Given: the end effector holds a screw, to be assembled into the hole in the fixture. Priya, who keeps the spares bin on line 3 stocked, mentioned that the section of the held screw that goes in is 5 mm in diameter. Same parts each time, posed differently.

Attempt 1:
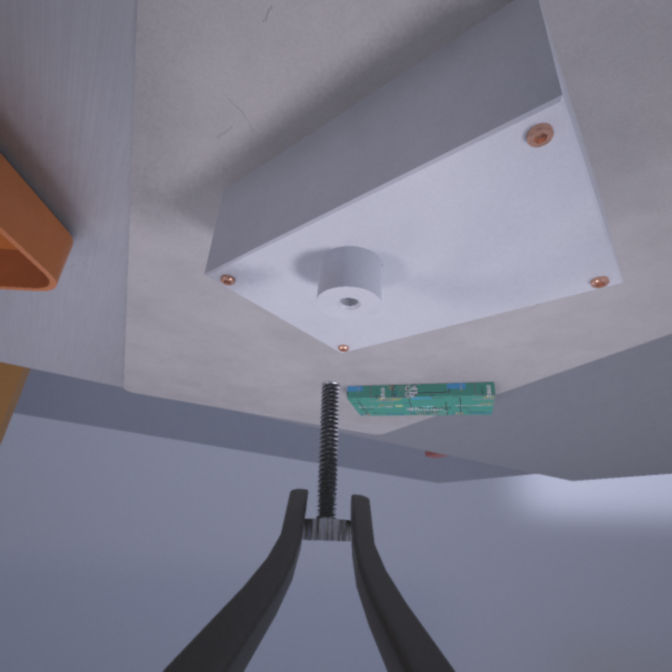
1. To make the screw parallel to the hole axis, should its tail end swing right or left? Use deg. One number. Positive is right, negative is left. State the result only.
-2
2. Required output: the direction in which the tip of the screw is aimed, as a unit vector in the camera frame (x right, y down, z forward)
[0.03, -0.90, 0.43]

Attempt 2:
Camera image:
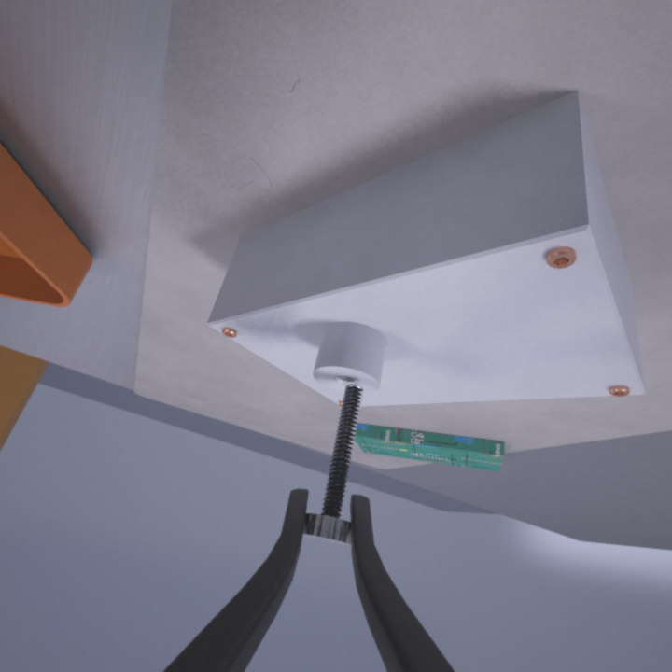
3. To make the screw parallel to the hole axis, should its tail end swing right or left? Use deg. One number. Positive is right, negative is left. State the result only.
0
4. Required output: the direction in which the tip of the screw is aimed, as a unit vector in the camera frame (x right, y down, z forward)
[0.19, -0.86, 0.47]
